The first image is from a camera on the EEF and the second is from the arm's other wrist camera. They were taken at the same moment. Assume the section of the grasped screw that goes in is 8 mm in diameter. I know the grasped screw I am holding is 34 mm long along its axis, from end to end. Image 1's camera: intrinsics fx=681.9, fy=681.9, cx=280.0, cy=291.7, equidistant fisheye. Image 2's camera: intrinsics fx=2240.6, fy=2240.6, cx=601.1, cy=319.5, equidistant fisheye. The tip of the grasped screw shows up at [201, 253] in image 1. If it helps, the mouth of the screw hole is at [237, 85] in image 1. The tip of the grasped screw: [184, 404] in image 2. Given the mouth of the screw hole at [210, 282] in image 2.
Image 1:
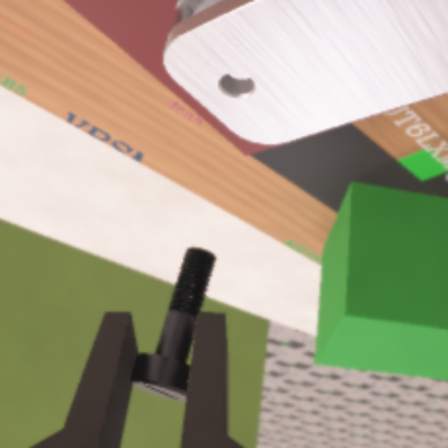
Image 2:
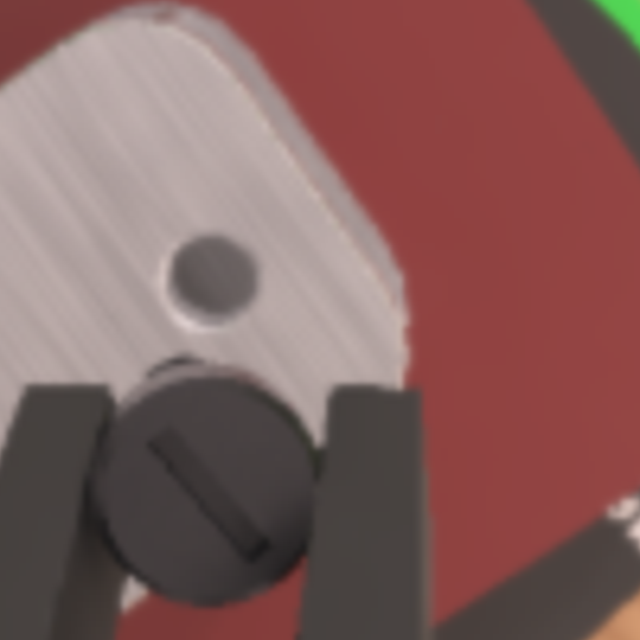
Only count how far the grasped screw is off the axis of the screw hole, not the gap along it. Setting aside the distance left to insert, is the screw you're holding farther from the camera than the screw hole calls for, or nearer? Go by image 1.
Farther

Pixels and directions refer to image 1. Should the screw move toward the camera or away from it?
toward

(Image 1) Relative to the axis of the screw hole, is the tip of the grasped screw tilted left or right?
Right

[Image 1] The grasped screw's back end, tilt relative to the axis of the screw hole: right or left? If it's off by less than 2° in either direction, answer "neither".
Left

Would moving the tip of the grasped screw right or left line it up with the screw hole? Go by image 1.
Right

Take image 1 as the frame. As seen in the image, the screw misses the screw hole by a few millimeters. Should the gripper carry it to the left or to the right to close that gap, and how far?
To the right, 2 mm

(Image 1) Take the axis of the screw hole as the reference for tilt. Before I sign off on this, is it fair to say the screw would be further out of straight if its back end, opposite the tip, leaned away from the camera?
Yes

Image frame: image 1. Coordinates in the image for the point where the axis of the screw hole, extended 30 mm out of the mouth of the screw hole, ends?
[222, 174]

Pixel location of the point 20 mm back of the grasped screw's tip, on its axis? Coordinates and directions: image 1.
[178, 332]

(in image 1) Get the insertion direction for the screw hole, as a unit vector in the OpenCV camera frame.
[0.09, -0.91, 0.41]

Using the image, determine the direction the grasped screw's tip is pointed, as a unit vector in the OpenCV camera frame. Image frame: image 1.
[0.23, -0.92, 0.33]

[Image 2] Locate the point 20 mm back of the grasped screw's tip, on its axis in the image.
[197, 452]

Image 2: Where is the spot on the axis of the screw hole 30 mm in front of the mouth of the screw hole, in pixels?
[182, 349]

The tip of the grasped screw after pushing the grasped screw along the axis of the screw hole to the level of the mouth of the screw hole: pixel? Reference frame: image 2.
[232, 275]

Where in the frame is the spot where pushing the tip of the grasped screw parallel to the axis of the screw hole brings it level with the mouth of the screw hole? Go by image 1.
[229, 87]

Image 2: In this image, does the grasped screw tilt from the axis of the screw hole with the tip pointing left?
Yes

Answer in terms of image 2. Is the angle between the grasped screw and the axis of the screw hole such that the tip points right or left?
Left
